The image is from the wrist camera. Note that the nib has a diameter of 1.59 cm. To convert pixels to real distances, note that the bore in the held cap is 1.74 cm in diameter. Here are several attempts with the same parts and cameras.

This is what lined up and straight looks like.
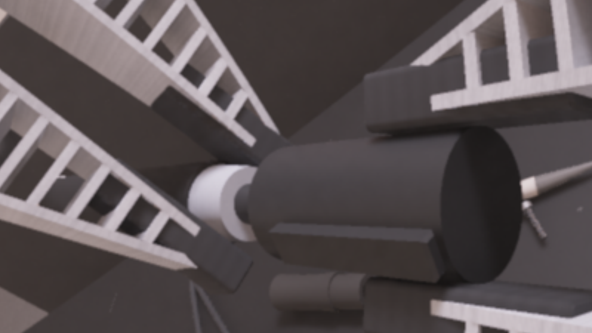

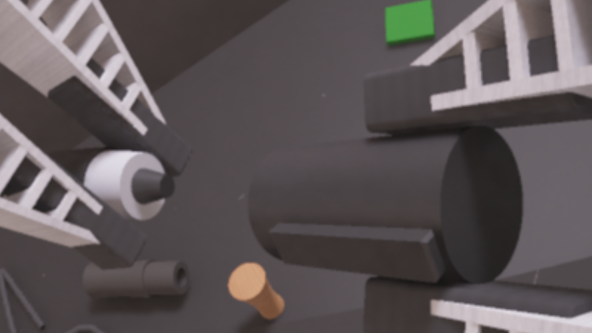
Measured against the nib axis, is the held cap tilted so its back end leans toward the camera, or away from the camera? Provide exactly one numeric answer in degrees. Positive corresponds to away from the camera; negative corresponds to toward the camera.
-20
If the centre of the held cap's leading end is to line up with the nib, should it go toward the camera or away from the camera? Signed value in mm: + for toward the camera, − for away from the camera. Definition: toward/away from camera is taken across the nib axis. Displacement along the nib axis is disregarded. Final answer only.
-0.1

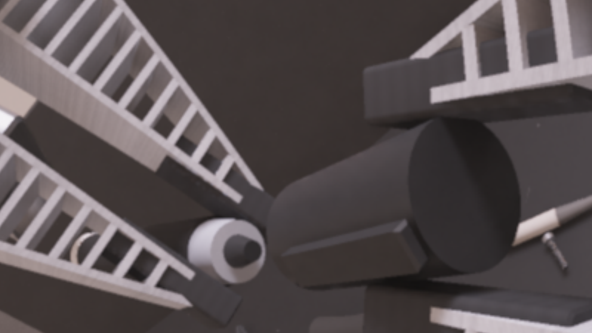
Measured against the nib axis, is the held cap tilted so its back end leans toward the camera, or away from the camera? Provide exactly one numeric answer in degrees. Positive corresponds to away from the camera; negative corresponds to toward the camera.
-6
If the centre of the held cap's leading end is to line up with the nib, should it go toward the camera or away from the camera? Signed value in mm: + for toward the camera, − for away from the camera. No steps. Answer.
-3.0

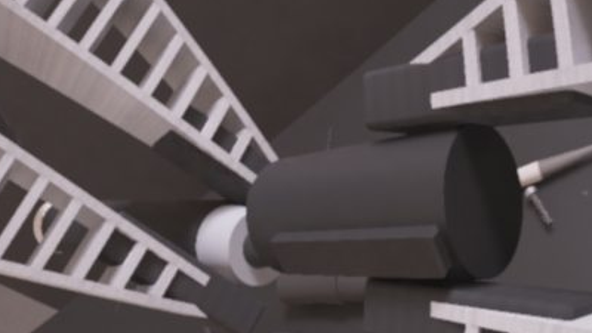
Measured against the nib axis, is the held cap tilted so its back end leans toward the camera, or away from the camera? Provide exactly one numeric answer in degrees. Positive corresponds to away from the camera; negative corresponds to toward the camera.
1
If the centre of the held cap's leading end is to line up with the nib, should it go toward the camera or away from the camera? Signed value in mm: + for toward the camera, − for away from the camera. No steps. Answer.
-0.9

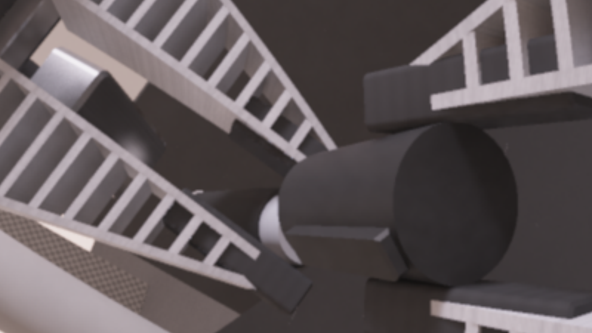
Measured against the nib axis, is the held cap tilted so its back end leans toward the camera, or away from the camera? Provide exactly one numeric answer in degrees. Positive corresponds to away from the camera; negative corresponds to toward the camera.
1
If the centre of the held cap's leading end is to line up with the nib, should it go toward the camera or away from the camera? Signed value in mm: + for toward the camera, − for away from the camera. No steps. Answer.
-2.5
